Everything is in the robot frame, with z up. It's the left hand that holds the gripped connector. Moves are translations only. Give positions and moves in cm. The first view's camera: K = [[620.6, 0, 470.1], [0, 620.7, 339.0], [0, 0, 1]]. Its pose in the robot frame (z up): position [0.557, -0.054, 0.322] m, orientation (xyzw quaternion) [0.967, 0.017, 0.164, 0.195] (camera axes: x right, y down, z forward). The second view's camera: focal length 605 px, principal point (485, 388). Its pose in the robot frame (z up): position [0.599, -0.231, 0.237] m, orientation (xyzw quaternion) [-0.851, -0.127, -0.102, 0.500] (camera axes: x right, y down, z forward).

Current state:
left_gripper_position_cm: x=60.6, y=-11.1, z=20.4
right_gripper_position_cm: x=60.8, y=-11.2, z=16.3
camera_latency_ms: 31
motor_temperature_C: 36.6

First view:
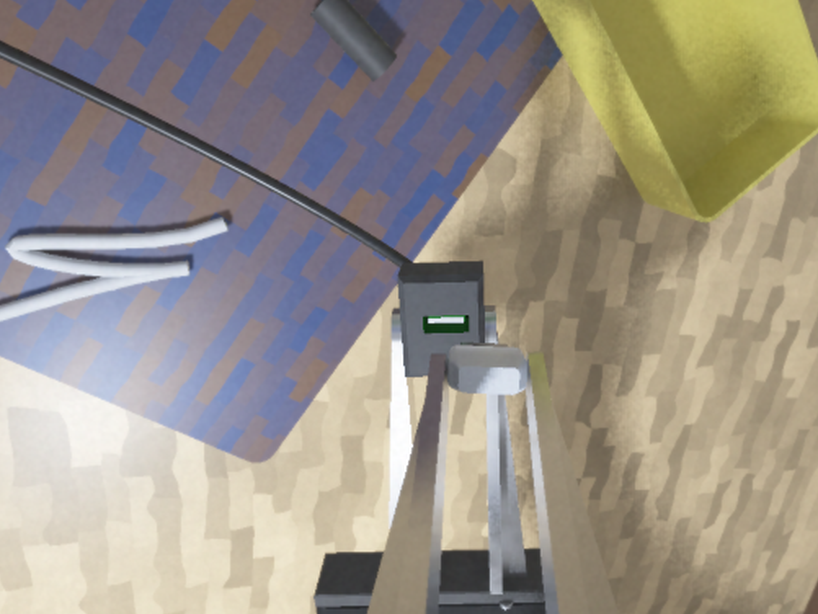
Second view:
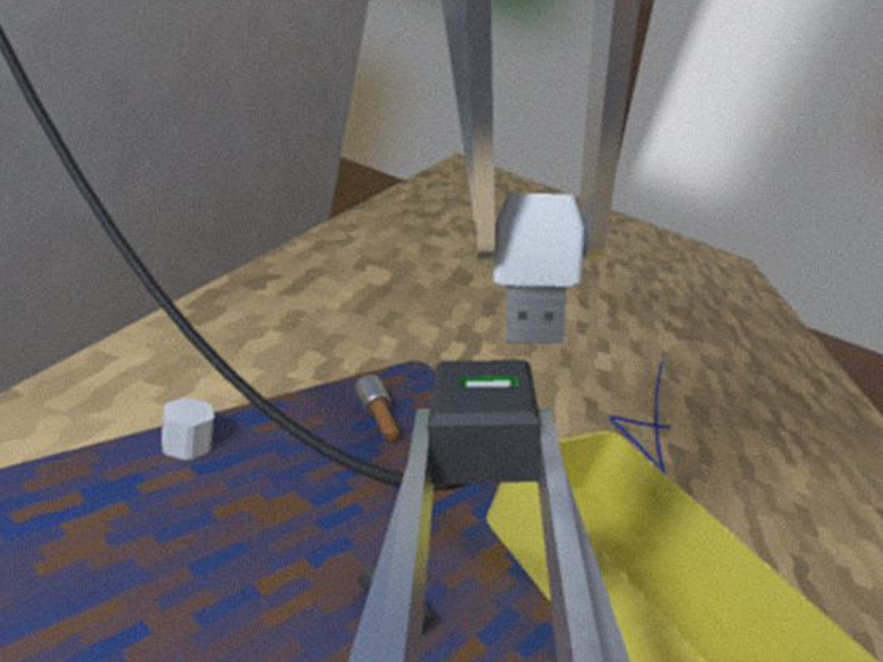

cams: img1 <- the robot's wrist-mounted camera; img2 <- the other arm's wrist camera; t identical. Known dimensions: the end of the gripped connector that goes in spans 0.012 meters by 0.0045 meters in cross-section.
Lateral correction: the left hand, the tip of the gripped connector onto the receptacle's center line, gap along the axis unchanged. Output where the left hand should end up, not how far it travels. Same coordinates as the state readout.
x=59.6, y=-10.9, z=20.1
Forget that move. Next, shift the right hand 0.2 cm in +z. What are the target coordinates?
x=60.8, y=-11.2, z=16.5
